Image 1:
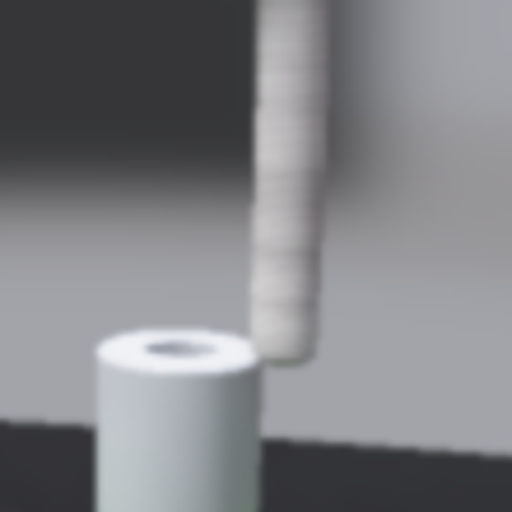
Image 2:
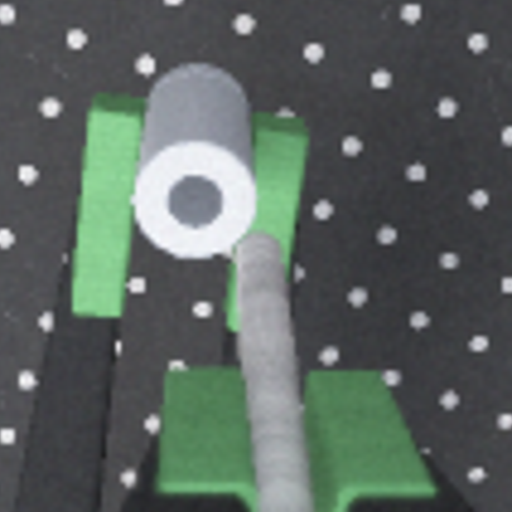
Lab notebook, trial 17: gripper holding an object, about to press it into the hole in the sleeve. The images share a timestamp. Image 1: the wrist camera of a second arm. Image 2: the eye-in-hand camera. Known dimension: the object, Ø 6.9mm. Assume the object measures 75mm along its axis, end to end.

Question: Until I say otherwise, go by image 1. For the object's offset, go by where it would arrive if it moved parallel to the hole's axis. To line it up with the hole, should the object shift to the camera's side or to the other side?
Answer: the other side
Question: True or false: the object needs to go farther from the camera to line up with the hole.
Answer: True
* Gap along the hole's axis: 0.2 mm
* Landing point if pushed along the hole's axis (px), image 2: (258, 249)
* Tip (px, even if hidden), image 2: (258, 250)
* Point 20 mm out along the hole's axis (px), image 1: (184, 163)
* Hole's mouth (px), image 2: (195, 201)
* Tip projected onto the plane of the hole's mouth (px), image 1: (282, 363)
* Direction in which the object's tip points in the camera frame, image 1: [0.00, 0.94, 0.34]
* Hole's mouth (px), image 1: (181, 348)
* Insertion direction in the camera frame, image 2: [-0.01, -0.49, 0.87]
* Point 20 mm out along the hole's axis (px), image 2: (194, 259)
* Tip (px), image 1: (283, 362)
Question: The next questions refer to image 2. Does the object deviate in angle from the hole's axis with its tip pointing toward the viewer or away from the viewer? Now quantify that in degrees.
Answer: 0°
